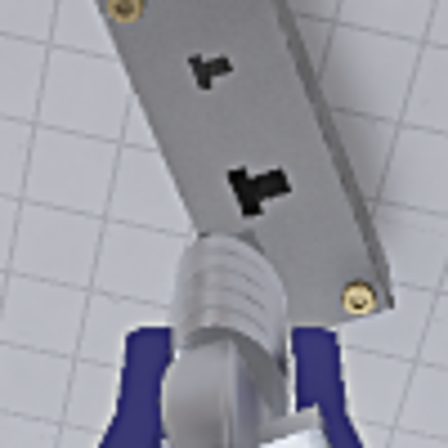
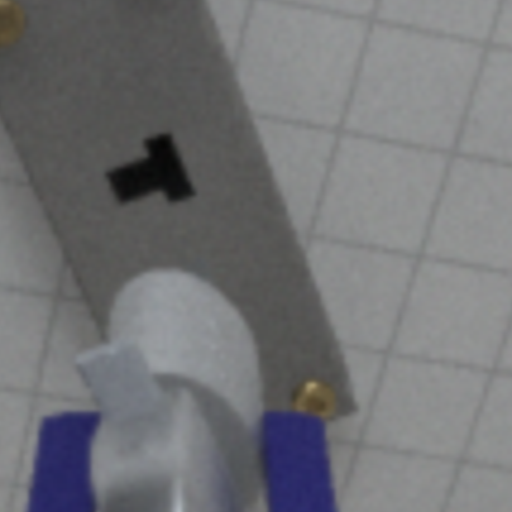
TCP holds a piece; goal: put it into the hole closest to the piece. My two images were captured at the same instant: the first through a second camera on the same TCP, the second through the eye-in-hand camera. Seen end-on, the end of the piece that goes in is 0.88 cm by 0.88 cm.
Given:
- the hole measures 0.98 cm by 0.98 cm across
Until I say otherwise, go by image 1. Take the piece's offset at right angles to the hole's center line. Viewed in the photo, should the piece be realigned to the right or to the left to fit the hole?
Right

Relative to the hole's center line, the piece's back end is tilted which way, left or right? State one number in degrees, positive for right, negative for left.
3

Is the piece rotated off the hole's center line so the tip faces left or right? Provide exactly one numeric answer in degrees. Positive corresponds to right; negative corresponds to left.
-3

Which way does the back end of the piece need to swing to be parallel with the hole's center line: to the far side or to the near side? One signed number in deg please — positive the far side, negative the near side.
-1

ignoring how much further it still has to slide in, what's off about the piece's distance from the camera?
it's too close

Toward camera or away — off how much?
3.5 mm toward the camera.
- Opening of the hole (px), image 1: (261, 187)
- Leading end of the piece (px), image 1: (232, 246)
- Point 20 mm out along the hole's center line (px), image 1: (257, 245)
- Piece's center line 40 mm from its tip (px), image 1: (230, 416)
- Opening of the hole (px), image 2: (147, 176)
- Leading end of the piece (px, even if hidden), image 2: (185, 297)
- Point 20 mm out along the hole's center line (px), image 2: (151, 244)
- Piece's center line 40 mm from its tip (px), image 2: (184, 491)
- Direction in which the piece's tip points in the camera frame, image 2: [-0.04, -0.40, 0.92]
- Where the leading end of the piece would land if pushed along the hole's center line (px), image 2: (175, 201)
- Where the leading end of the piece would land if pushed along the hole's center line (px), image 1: (240, 168)

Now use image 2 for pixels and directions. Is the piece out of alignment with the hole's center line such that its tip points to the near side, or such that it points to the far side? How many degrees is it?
Far side, 1°
